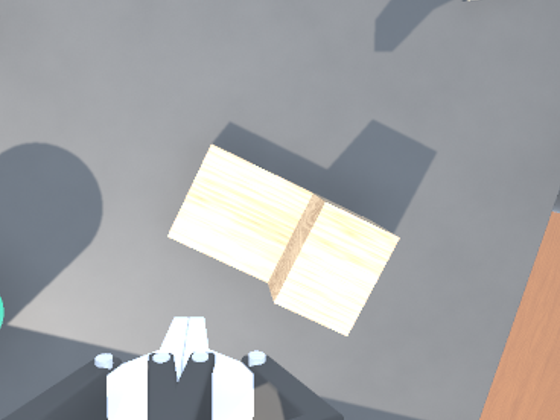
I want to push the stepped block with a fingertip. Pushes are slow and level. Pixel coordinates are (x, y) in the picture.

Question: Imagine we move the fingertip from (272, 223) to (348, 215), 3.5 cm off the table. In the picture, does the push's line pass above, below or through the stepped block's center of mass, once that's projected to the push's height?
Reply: Above it

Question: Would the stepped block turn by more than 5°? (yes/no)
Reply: yes
